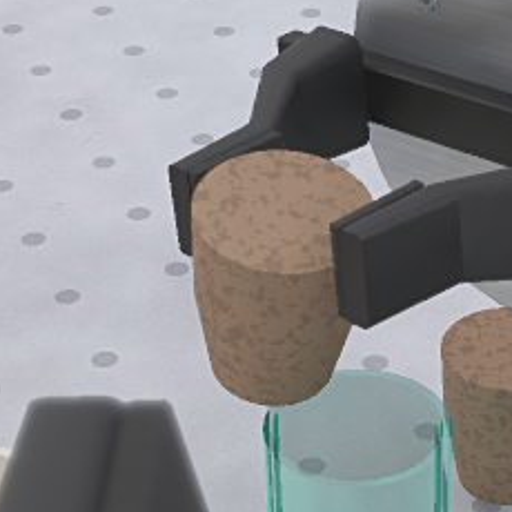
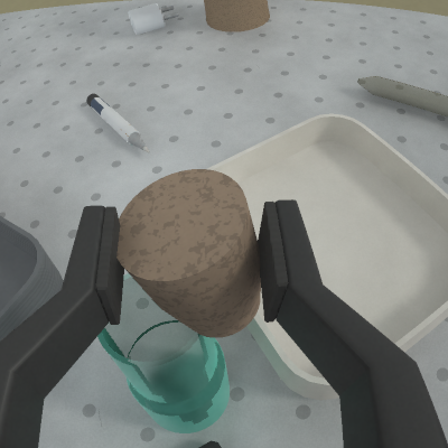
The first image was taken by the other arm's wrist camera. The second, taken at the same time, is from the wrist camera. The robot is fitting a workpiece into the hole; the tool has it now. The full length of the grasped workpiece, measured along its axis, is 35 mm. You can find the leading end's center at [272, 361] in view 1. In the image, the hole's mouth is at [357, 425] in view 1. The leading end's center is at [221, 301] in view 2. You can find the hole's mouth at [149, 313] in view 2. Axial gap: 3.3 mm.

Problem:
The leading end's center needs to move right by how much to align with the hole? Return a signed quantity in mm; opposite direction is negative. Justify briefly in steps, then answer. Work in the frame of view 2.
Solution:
Leading end at [221, 301], hole at [149, 313]
Gap along the axis ≈ 3.3 mm
Pushed straight in, it lands at [222, 307]
Its miss has a component of 71.5 px right
Scale that way ≈ 3.65 px/mm
Offset = 71.5 / 3.65 = 19.6 mm
Answer: -19.6

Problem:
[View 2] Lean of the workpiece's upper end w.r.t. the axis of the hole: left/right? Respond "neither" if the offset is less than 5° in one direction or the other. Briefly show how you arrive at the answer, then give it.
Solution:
Leading end at [221, 301]
30 mm back along its center line: [185, 233]
If it were straight, that would be at [209, 234]
The difference has a component of 22.7 px left
At about 4.68 px/mm, that's 22.7 / 4.68 = 4.9 mm
Its upper end leans asin(4.9 / 30) = 9° that way, so its leading end points right
Answer: left

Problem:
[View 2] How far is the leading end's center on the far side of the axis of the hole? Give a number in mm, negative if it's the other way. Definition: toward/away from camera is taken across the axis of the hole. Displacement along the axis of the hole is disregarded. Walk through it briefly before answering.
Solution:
View 2: leading end at [221, 301], hole at [149, 313]
View 1: leading end at [272, 361], hole at [357, 425]
Let g be the gap along the axis, d the offset away from view 2's camera, and s the offset to the right in view 2
s ≈ 19.6 mm
In view 2 it looks -5.4 mm out along the axis: 0.5 g + 0.85 d - 0.14 s = -5.4
In view 1 it looks 11.4 mm out along the axis: 0.78 g - 0.54 d + 0.31 s = 11.4
Solving: g = 3.3 mm, d = -5.1 mm
Answer: -5.1

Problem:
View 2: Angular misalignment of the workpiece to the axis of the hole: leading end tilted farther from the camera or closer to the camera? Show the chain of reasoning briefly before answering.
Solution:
If it were straight, the workpiece would be seen about 29° from end-on
It's seen about 33° from end-on
Its upper end leans 33 - 29 = 4° farther from the camera, so its leading end points closer to the camera
Answer: closer
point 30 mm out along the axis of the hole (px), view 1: [354, 278]
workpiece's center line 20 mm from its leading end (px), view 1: [279, 276]
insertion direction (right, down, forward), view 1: [0.00, 0.79, 0.61]
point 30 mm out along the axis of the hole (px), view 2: [121, 253]
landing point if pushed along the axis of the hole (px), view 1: [273, 376]

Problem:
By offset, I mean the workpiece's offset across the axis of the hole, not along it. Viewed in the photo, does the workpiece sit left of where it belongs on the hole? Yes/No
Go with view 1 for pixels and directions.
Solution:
Yes
